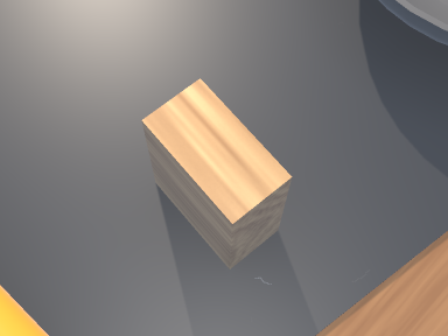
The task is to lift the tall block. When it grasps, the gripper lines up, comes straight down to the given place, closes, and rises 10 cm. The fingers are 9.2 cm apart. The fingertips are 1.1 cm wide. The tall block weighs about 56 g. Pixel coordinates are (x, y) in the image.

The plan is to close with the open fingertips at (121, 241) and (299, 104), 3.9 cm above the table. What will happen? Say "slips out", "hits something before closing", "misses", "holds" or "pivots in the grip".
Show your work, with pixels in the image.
Way in: clear.
The fingers overlap it by 2.5 cm from their tips.
Width at the pads: 2.7 cm
Once gripped, the pads press on it head-on.
Weight: about 56 g
Center of mass: (215, 180), 0.2 cm horizontally from the middle of where it's gripped
The pads can hold that.
Answer: holds
